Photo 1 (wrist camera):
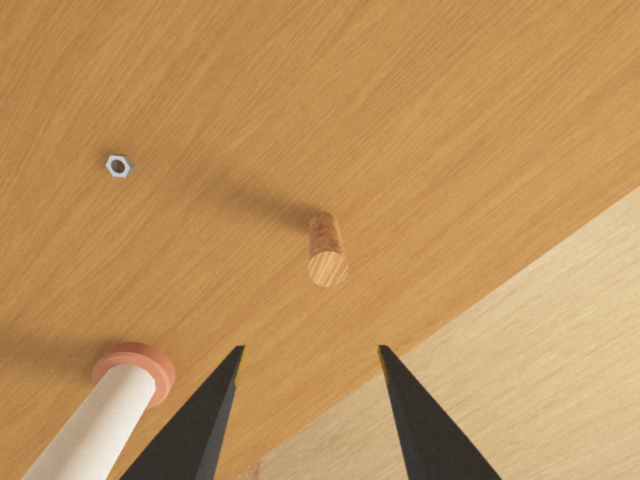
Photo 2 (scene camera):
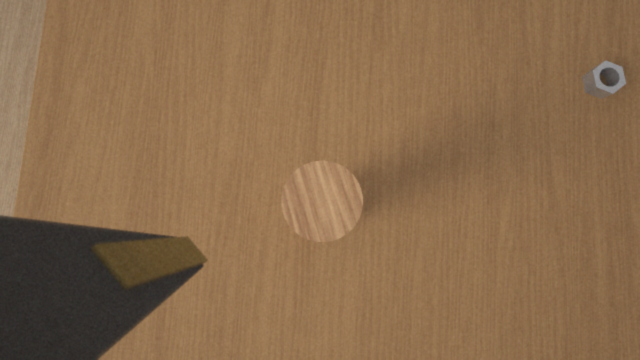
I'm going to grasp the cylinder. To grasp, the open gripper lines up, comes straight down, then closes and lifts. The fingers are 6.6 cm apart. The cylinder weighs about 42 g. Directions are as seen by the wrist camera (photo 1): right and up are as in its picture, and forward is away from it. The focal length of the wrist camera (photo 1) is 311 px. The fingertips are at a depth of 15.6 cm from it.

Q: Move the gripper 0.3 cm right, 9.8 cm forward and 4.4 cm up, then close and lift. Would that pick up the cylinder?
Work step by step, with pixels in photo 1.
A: Open fingertips: (278, 252) and (359, 253)
Their height above the table: 7.6 cm
Way in: clear.
The fingers overlap it by 2.7 cm from their tips.
Width at the pads: 3.0 cm
Once gripped, the pads press on it head-on.
Weight: about 42 g
Center of mass: (325, 243), 0.2 cm horizontally from the middle of where it's gripped
The pads can hold that.
Answer: Yes.
